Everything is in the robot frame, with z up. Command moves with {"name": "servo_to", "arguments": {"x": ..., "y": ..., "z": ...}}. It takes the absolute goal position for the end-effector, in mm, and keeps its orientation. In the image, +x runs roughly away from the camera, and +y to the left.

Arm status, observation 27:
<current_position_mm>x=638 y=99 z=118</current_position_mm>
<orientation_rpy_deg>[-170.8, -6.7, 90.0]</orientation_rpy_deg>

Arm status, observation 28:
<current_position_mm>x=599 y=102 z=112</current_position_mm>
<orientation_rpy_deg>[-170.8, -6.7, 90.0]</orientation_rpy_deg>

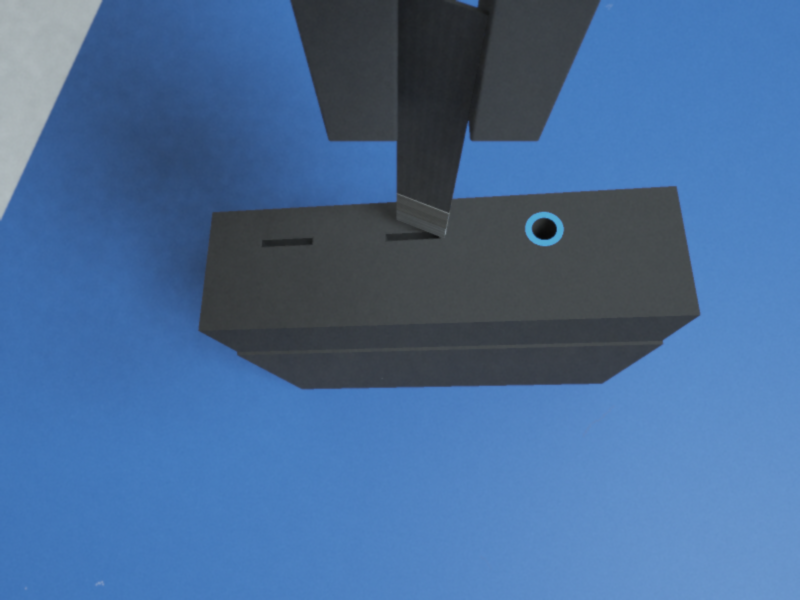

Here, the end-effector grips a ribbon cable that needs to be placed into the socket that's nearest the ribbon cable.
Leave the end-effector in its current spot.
{"name": "servo_to", "arguments": {"x": 599, "y": 102, "z": 112}}
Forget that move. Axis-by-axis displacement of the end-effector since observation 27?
x=-39 y=3 z=-6
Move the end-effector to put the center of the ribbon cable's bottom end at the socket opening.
{"name": "servo_to", "arguments": {"x": 598, "y": 104, "z": 110}}
